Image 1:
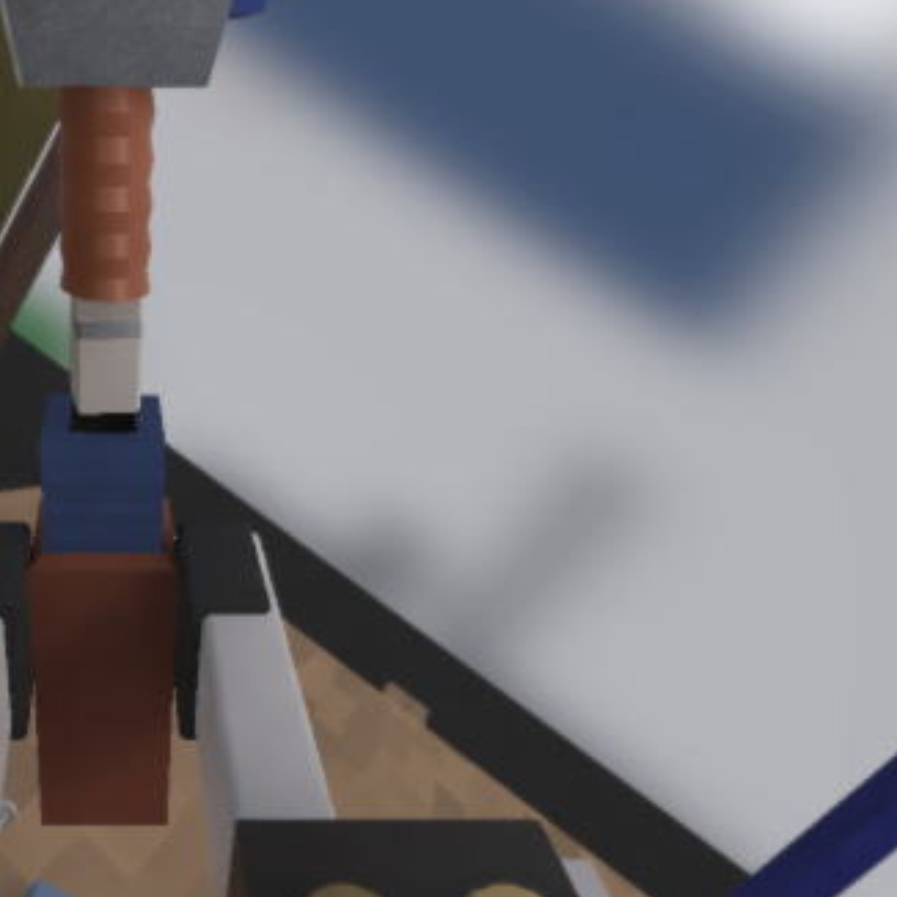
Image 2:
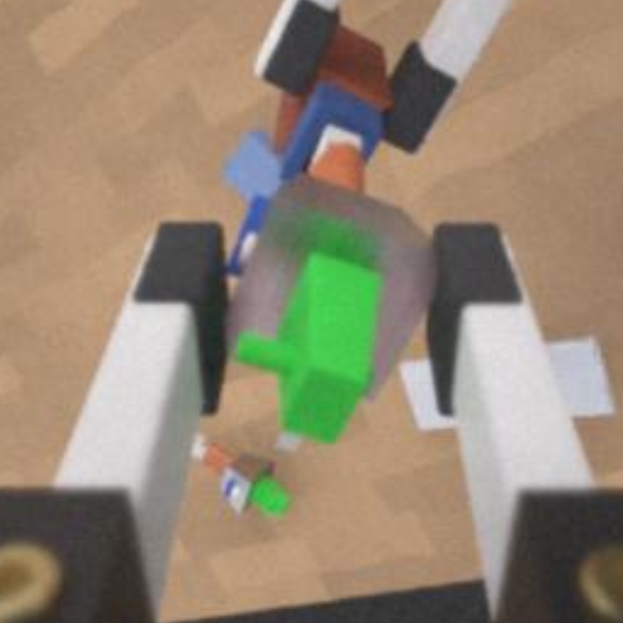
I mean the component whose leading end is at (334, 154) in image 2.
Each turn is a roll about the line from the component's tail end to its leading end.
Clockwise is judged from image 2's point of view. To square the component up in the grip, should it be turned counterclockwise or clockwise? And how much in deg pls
21° counterclockwise
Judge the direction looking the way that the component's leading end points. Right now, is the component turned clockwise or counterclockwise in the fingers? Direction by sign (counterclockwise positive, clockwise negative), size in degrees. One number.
-21
